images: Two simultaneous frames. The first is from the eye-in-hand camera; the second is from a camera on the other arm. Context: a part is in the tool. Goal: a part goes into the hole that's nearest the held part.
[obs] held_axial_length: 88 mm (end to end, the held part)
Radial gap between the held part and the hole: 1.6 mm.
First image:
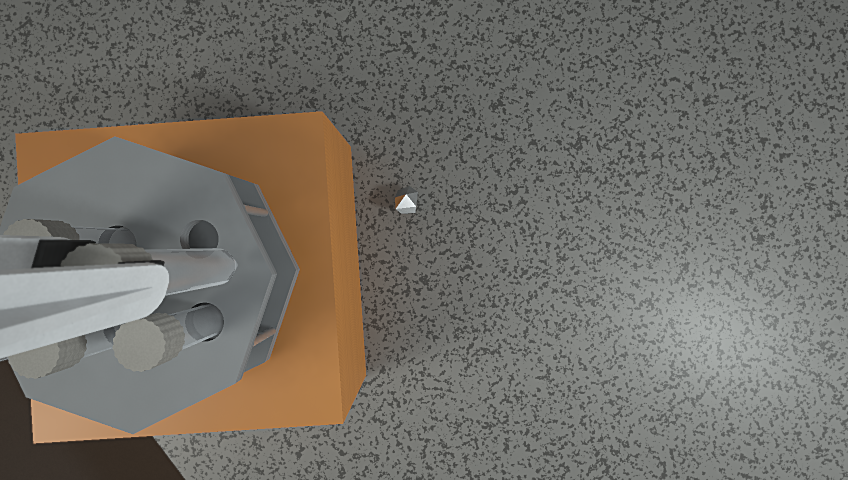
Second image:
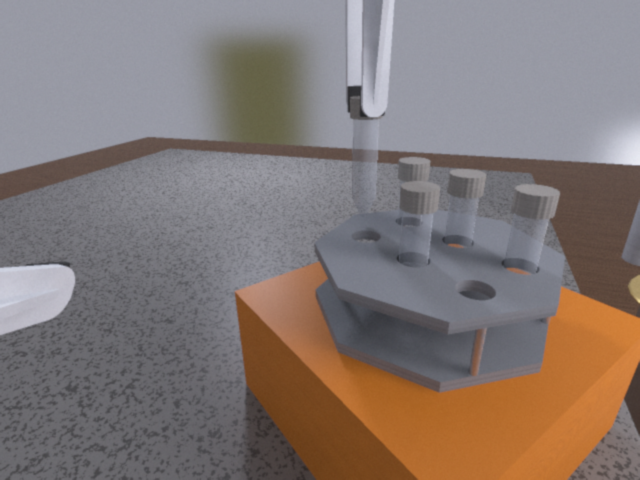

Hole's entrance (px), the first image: (199, 239)
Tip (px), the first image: (233, 264)
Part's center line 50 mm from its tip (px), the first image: (172, 271)
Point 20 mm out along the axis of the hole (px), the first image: (175, 238)
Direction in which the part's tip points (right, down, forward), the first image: [0.01, 0.01, 1.00]
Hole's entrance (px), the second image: (366, 236)
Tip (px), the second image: (363, 215)
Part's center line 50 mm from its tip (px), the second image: (365, 151)
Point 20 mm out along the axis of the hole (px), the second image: (366, 210)
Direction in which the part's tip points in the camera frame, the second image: [0.02, 0.91, 0.42]
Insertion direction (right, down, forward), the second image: [0.02, 0.91, 0.42]
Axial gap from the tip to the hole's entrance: 5.9 mm
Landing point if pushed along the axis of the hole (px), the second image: (362, 222)
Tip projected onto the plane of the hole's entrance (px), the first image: (238, 264)
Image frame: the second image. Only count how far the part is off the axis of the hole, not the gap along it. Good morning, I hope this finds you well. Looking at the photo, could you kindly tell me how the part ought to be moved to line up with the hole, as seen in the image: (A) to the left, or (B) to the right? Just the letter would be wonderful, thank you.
B
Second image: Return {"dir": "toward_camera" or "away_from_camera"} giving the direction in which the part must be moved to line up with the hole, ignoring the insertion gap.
{"dir": "toward_camera"}
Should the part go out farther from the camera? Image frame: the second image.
No
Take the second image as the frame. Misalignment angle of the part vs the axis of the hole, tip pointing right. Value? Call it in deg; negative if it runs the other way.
0.0
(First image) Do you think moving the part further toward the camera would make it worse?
Yes
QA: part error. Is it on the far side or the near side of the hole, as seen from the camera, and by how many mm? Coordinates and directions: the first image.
Near side, 21.2 mm
